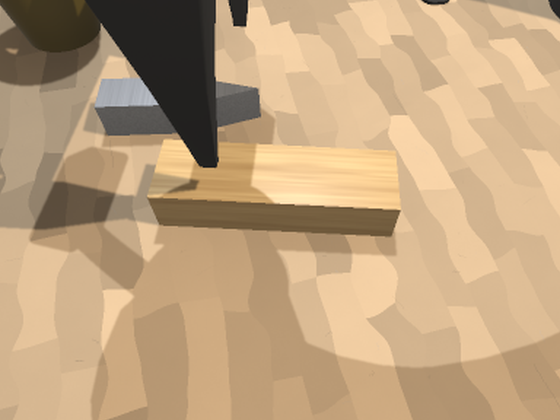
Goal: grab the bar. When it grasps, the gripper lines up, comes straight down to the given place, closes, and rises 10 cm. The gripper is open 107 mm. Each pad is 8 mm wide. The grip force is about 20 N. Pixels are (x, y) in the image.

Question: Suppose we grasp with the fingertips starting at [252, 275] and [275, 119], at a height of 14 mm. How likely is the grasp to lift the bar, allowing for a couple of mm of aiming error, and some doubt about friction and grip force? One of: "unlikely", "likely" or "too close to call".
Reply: likely
